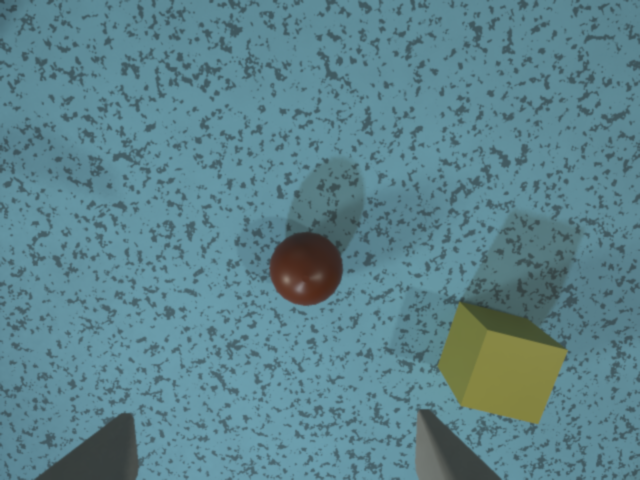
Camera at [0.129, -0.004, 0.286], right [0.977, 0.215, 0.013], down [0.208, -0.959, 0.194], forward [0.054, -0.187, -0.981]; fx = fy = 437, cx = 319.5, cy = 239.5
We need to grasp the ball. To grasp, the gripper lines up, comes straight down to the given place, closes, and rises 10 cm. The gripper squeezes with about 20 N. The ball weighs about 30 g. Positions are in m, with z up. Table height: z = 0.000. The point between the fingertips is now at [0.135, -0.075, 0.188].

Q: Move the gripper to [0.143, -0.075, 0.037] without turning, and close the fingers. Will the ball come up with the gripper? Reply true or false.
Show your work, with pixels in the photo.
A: Open fingertips: [251, 279] and [369, 278]
Their height above the table: 0.037 m
Way in: clear.
The fingers overlap it by 0.008 m from their tips.
They meet a corner or a slope.
That's too steep for friction to hold.
Answer: false

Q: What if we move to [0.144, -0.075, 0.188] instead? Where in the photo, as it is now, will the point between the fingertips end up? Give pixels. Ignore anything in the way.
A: [312, 447]

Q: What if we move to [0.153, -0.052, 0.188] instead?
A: [368, 372]
